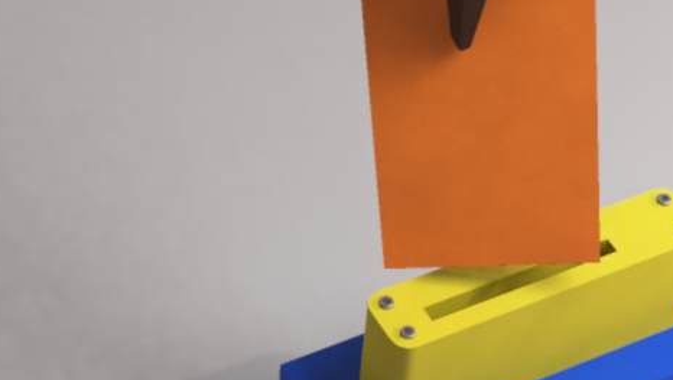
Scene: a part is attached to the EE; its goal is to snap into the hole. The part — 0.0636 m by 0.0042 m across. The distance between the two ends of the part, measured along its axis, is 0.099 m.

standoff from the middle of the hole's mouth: 8.1 mm

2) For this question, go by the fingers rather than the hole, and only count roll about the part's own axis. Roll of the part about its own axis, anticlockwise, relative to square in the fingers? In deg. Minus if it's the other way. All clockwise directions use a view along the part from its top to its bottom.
-32
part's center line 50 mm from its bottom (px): [483, 111]
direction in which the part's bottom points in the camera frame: [0.10, 0.82, 0.56]

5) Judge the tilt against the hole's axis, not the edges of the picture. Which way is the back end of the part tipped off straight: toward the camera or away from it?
The back end is tipped away from the camera.

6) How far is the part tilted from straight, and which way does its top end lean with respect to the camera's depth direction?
15 degrees, top end away from the camera
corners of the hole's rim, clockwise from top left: [422, 308], [607, 238], [617, 251], [432, 321]
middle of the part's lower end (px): [491, 262]

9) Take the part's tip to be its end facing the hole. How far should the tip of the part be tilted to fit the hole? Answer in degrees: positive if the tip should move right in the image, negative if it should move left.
-11°

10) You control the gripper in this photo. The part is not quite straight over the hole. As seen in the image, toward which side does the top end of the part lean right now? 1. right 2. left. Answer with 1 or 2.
2
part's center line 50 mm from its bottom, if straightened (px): [512, 141]

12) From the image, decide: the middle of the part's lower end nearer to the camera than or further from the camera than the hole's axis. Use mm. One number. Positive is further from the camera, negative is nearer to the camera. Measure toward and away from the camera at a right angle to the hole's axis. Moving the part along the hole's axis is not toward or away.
-2.9

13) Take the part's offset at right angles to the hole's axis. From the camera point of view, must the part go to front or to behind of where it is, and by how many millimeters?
To behind, 2.9 mm
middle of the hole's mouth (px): [521, 279]
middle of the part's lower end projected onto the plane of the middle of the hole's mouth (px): [488, 280]

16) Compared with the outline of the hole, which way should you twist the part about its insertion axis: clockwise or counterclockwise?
Twist it counterclockwise.

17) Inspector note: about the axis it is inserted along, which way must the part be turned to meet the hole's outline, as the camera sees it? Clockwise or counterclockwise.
counterclockwise
